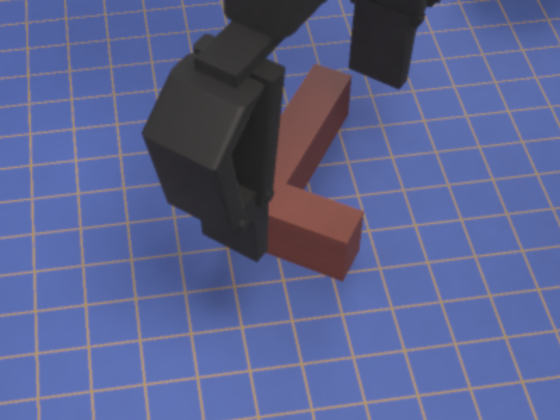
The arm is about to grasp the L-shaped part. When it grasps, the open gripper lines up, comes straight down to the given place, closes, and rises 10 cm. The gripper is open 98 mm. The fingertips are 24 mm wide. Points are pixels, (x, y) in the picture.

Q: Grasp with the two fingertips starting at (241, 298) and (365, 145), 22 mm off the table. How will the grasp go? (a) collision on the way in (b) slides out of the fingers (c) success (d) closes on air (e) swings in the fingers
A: c
